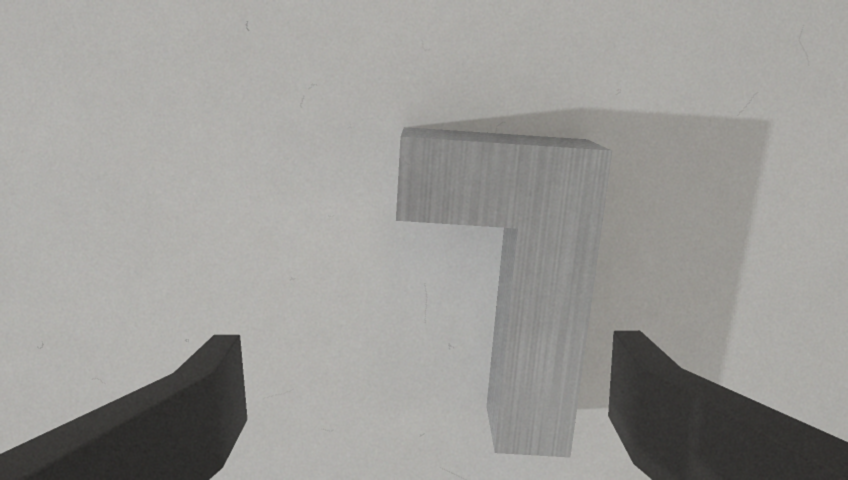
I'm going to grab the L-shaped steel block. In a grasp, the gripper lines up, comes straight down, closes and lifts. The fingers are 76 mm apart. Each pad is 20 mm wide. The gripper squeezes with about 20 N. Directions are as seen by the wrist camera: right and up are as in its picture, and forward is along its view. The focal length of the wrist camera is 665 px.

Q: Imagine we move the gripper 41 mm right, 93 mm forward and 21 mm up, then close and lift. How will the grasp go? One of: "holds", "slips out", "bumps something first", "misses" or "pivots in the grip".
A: holds

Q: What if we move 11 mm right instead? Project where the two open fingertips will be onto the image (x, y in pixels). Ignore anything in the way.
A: [299, 378] and [666, 374]

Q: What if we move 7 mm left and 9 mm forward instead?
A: [223, 370] and [568, 366]

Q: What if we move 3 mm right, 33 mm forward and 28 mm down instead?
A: [291, 459] and [587, 456]

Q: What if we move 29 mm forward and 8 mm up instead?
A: [275, 324] and [577, 321]

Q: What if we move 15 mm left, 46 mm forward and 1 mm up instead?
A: [233, 340] and [507, 337]

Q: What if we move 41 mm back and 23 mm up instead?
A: [168, 282] and [689, 277]

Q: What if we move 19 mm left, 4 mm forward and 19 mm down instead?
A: [160, 464] and [516, 461]

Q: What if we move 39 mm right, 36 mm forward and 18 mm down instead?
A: [429, 420] and [721, 418]
